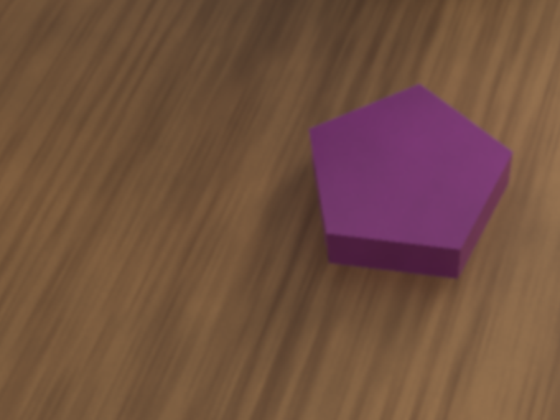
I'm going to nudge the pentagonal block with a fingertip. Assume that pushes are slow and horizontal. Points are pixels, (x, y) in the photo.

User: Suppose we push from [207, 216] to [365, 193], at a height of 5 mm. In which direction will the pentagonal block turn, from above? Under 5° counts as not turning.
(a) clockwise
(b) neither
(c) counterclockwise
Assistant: b
